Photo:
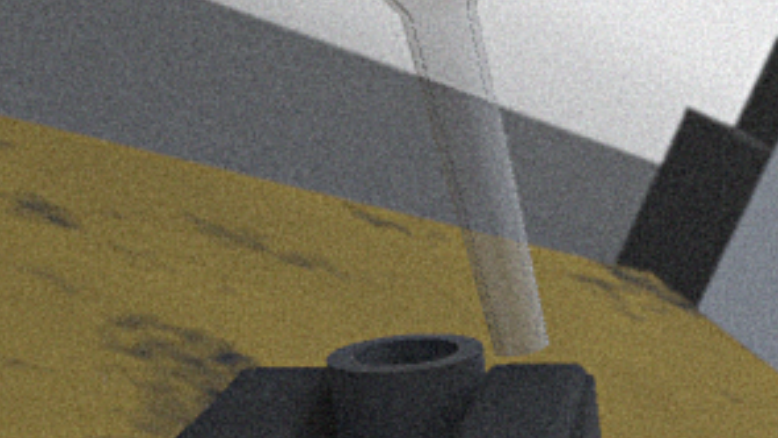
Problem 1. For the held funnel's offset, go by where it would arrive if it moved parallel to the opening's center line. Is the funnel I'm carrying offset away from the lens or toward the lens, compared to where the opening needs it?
It's offset toward the lens.
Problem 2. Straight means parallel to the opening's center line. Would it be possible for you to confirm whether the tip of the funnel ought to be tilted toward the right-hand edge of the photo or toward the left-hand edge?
It ought to be tilted toward the left-hand edge.
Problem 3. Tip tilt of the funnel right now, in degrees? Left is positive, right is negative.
-8°
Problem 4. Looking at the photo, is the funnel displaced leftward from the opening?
No
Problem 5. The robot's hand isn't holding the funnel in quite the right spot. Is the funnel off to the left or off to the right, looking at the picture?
It's off to the right.
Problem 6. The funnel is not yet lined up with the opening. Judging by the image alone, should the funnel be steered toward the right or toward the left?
Toward the left
